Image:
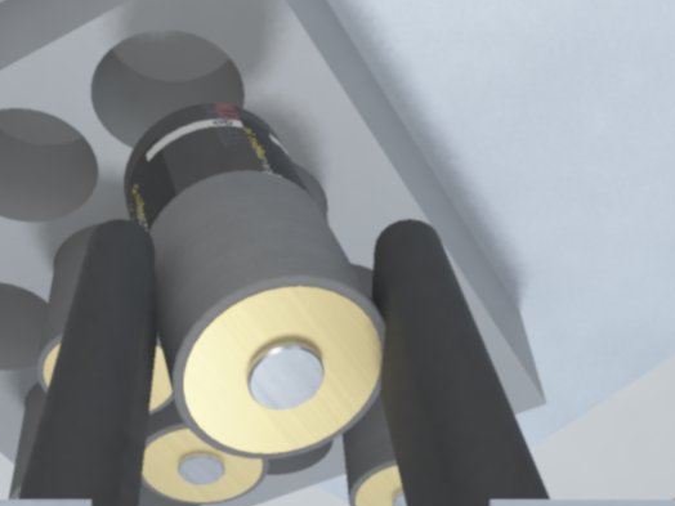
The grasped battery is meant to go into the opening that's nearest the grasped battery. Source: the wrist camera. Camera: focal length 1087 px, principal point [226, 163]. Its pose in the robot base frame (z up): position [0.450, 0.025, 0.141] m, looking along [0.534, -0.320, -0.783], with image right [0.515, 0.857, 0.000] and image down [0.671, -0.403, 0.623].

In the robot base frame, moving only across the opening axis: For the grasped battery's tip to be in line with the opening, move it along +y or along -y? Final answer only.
-y
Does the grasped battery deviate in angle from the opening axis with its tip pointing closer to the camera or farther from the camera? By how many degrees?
farther, 12.9°
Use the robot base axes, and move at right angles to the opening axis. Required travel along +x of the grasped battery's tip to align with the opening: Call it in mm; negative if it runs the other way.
-4
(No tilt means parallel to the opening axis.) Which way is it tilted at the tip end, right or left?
left
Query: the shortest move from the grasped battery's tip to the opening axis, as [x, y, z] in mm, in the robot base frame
[-3.7, -5.9, 0.0]
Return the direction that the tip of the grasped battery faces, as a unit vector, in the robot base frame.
[0.08, -0.27, -0.96]
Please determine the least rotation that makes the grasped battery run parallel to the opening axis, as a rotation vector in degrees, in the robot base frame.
[16, 4, 0]
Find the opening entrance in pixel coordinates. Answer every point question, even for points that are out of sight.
[167, 95]
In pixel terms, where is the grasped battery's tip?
[206, 179]
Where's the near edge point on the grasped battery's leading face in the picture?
[207, 102]
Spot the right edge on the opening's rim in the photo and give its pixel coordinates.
[244, 99]
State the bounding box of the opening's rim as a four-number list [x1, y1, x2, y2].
[90, 30, 243, 155]
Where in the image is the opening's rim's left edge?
[90, 91]
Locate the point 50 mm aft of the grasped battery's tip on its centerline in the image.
[284, 373]
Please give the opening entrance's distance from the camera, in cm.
18.7 cm
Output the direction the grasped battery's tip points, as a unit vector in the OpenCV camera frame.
[-0.20, -0.43, 0.88]
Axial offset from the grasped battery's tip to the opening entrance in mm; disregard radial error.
22 mm
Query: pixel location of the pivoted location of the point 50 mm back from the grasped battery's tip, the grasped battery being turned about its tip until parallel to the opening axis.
[200, 443]
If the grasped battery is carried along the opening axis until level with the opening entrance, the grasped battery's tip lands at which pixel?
[208, 96]
